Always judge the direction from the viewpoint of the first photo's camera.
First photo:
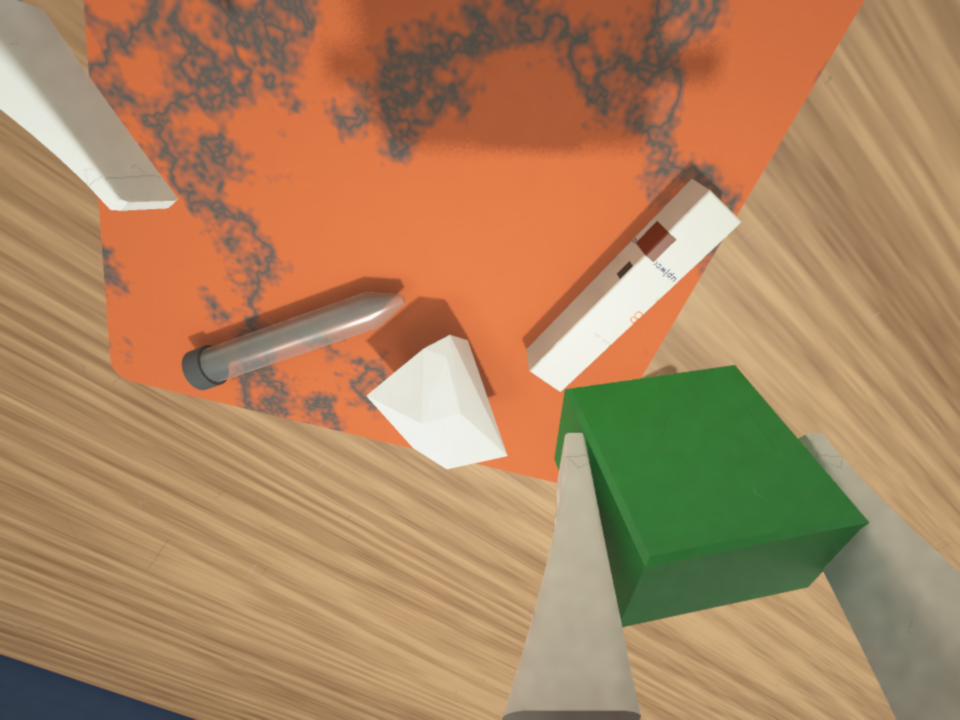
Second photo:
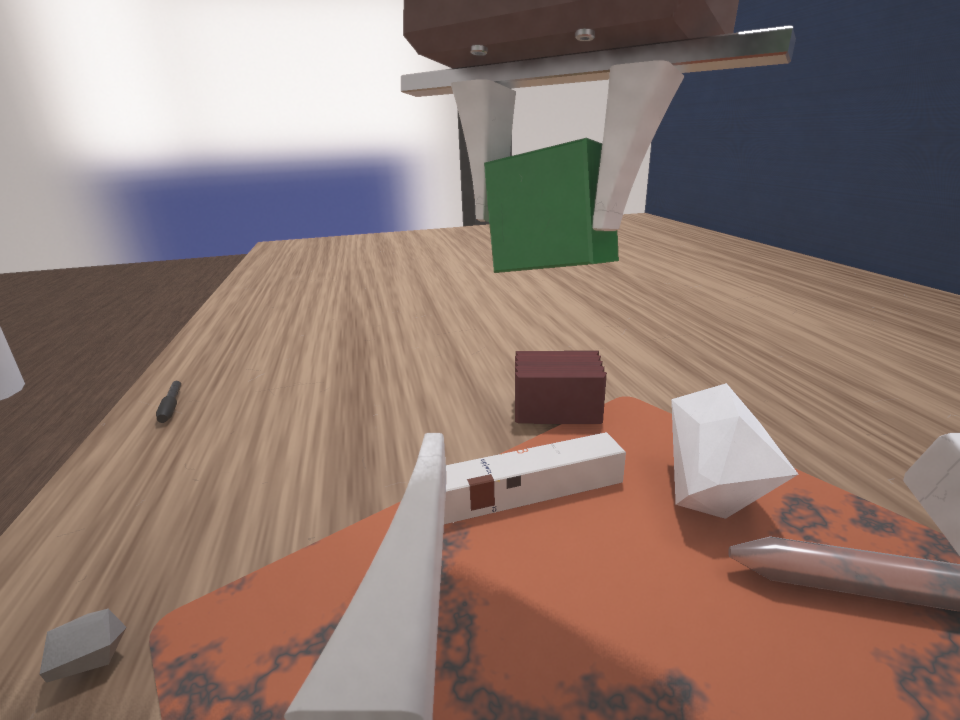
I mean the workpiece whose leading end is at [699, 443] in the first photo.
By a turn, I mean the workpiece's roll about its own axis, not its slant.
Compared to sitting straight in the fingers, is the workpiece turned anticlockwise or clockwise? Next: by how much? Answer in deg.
11° anticlockwise

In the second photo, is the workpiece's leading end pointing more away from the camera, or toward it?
toward
